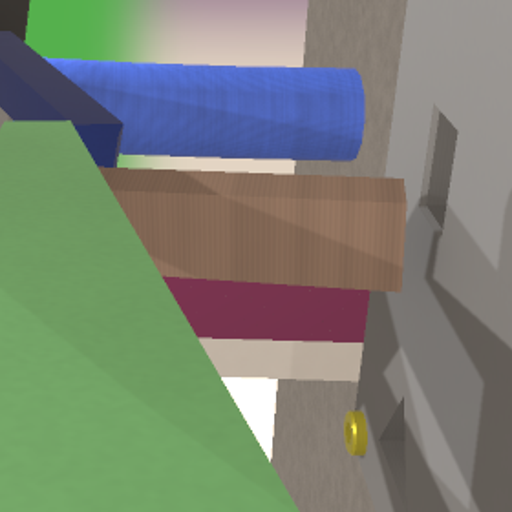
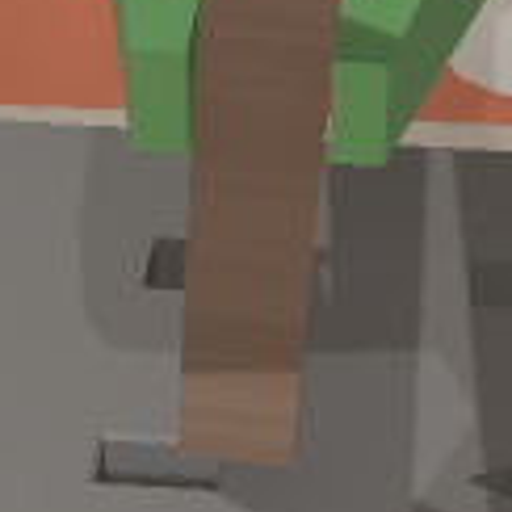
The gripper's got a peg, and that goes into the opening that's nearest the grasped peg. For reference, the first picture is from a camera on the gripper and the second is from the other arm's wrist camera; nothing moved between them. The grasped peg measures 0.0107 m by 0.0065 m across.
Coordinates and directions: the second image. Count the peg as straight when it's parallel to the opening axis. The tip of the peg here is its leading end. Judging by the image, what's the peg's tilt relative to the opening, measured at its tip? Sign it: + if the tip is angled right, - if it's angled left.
-2.6°
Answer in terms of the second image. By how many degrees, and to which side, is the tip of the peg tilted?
2.6° to the left
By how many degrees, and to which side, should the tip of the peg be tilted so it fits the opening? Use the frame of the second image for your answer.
2.6° to the right
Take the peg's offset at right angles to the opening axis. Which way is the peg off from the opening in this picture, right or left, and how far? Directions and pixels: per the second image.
Right, 7.4 mm
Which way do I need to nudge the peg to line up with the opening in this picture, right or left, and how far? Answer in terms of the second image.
Left, 7.4 mm
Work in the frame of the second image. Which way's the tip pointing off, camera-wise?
Away from the camera.
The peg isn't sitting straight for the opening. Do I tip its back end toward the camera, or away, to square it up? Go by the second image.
Away
